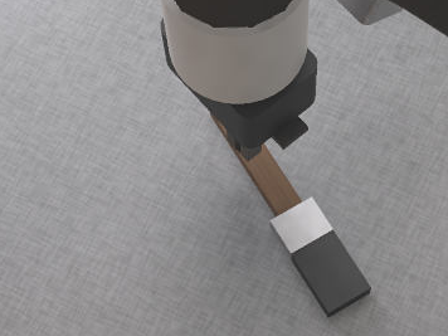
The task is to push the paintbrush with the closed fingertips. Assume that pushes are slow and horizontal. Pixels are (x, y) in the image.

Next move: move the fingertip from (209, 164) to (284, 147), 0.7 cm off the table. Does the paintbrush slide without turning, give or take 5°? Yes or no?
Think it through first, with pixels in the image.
In the image, it goes mostly right.
The center of mass is at (289, 209).
The push's line passes above the center of mass.
Pushing right, above the center of mass, turns it clockwise.
Answer: No
